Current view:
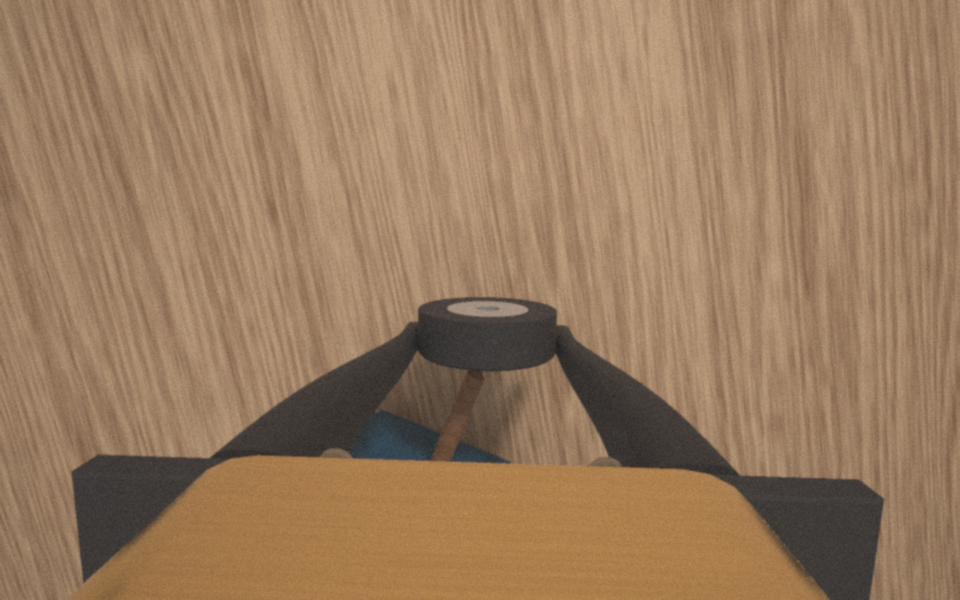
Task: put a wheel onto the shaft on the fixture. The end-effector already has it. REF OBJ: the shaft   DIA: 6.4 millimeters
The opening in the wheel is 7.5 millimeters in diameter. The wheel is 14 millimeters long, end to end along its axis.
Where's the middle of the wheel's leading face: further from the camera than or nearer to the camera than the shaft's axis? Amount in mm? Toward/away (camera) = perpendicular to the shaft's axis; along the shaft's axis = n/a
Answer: 1 mm nearer

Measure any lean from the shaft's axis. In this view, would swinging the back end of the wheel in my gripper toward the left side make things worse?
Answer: Yes

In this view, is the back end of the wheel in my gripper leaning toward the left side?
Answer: Yes
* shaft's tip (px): (477, 371)
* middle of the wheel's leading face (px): (486, 351)
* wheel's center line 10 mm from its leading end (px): (487, 321)
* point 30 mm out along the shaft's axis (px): (513, 287)
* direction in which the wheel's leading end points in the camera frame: [-0.02, 0.99, 0.17]
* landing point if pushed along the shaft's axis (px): (477, 373)
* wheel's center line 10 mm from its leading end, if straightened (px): (498, 323)
